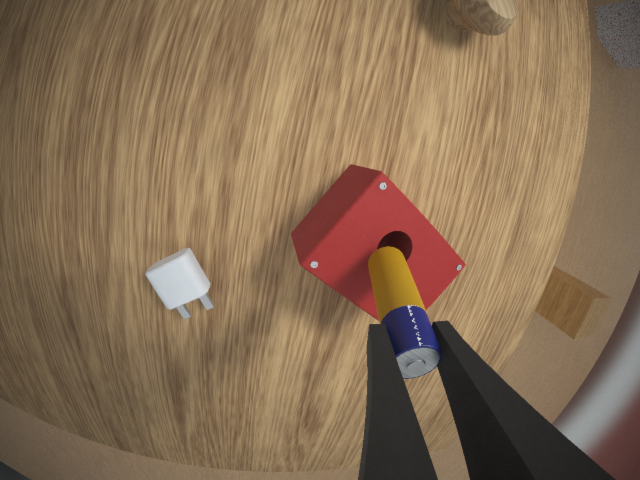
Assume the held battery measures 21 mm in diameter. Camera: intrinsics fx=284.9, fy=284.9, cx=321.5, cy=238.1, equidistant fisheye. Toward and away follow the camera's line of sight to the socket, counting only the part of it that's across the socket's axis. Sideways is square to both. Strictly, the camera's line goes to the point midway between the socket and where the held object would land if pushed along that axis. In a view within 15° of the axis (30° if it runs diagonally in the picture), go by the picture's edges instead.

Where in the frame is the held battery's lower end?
(386, 262)
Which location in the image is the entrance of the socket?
(394, 249)
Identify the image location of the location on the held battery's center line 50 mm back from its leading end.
(405, 326)
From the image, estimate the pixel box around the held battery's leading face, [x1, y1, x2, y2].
[367, 246, 404, 277]
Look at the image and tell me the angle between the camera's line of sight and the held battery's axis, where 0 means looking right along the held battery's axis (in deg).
35°
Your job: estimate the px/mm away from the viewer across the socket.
1.5
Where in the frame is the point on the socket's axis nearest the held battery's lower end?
(398, 252)
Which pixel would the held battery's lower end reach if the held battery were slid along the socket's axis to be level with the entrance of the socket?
(383, 259)
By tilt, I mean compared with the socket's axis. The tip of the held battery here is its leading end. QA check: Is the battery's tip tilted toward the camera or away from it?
The tip is tilted 2° away from the camera.
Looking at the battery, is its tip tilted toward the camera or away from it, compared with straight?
away
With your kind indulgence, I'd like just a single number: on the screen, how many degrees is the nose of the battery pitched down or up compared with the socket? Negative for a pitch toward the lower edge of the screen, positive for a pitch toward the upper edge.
+15°
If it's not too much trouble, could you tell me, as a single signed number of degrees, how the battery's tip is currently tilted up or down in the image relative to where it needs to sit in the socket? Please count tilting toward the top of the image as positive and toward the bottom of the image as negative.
+15°
